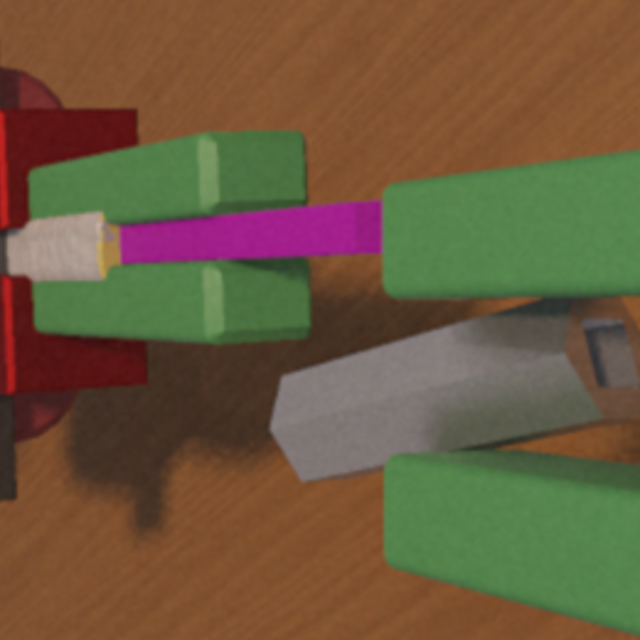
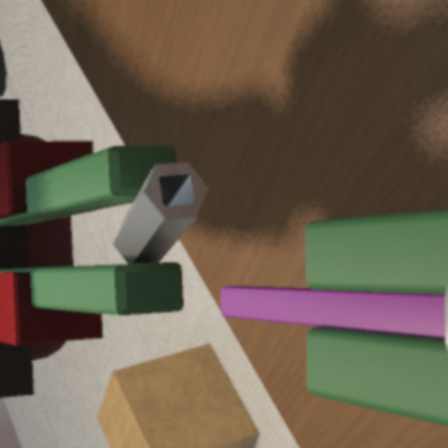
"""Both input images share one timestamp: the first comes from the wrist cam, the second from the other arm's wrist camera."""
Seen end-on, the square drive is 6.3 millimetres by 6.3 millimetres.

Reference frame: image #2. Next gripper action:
Swing the held adapter's back end 16° toward the top of the picture and 14° nearer to the camera, pivoting on its leading end. Twist it 3° anticlockwise, as seen from its back end. Move the held adapter 24.0 mm toward the bottom of the picture and 10.8 mm further from the camera. Then guide it straight on.
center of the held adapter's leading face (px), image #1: [311, 428]
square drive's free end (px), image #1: [377, 227]
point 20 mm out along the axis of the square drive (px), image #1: [498, 218]
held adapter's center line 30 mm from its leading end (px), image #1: [541, 370]
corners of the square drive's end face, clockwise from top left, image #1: [354, 201], [398, 200], [400, 252], [356, 254]
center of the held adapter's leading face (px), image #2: [176, 189]
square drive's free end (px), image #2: [234, 301]
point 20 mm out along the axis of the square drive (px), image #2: [186, 297]
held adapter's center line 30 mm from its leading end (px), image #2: [146, 233]
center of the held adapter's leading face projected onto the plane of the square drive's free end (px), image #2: [182, 188]
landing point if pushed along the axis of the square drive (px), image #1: [299, 426]
